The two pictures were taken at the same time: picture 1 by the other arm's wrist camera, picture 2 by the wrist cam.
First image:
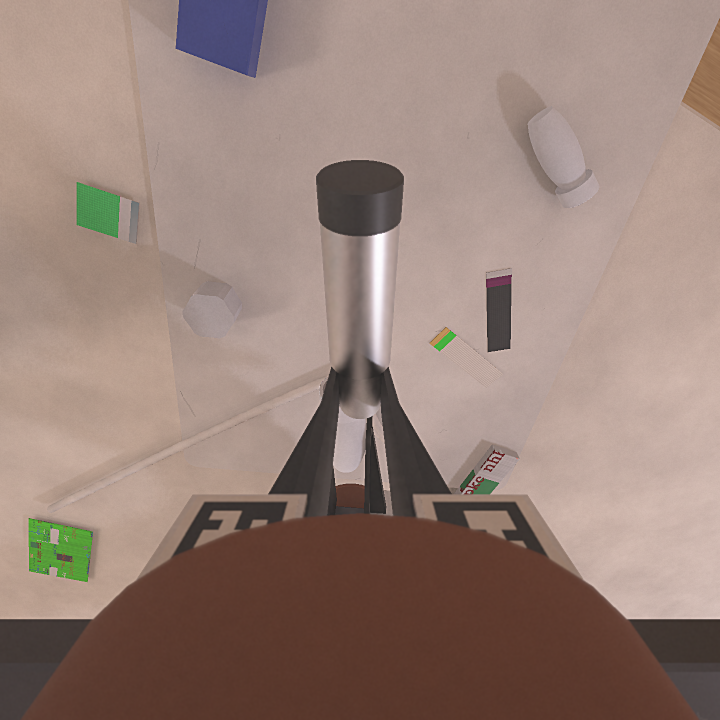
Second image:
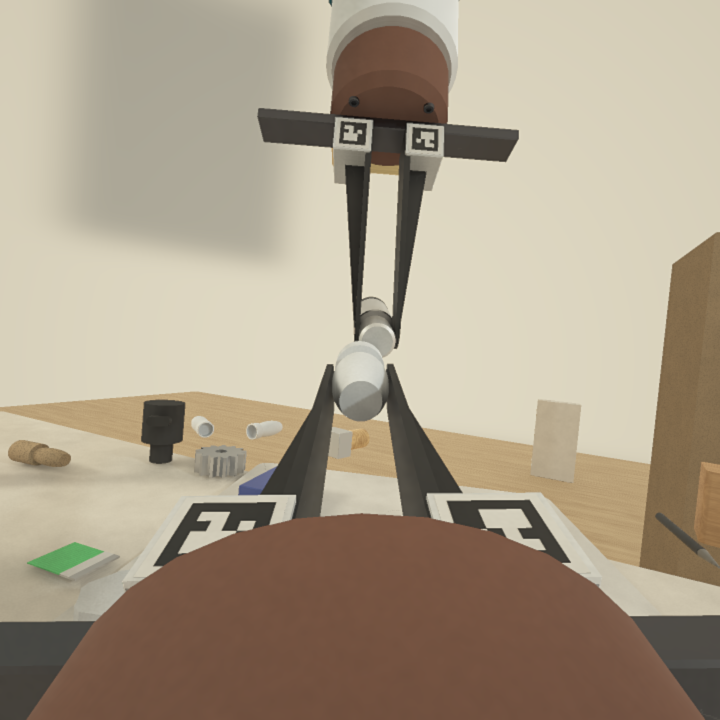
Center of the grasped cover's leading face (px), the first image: (343, 388)
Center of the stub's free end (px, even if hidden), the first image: (359, 404)
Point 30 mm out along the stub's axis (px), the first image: (359, 450)
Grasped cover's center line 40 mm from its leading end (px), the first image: (345, 450)
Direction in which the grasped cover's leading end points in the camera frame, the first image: [0.00, -0.74, -0.67]
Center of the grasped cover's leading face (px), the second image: (359, 364)
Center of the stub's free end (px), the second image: (377, 341)
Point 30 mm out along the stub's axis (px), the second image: (381, 360)
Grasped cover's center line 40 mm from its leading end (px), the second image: (360, 392)
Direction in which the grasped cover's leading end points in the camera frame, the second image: [-0.01, -0.21, 0.98]
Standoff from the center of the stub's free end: 1.6 mm
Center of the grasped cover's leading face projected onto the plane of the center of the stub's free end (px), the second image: (359, 363)
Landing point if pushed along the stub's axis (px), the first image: (343, 385)
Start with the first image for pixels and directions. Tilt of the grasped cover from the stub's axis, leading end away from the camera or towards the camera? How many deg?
Away, 2°
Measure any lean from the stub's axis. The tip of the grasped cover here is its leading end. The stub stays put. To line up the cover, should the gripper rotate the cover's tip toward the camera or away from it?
Rotate the tip 2° toward the camera.
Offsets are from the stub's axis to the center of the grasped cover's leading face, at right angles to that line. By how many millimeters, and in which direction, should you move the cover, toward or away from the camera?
9.7 mm toward the camera
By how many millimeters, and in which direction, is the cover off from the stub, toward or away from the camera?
9.7 mm away from the camera
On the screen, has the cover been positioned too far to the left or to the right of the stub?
It has been positioned too far to the left.
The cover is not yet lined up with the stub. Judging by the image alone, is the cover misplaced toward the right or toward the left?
Toward the left
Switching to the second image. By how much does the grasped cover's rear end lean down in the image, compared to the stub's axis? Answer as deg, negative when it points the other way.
-2
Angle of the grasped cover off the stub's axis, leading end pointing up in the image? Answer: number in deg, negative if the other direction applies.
-2
